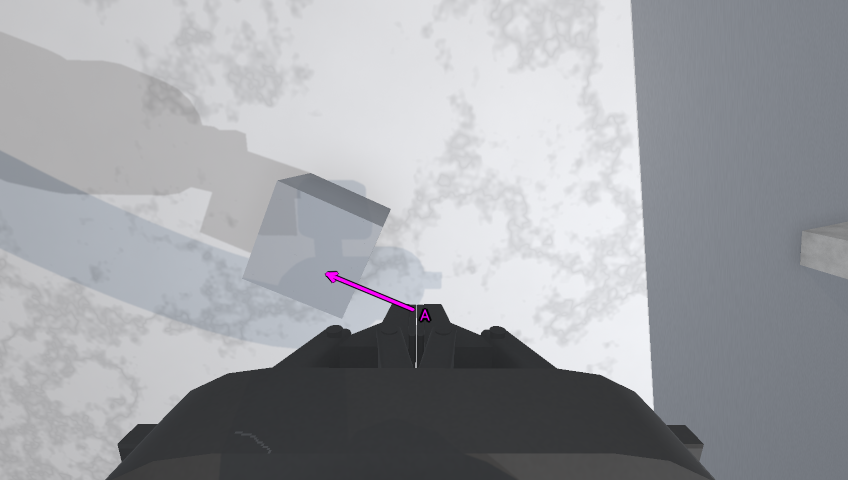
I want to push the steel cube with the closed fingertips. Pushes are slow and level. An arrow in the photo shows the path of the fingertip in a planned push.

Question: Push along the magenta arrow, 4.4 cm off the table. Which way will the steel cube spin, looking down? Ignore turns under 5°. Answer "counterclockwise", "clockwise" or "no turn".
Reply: clockwise
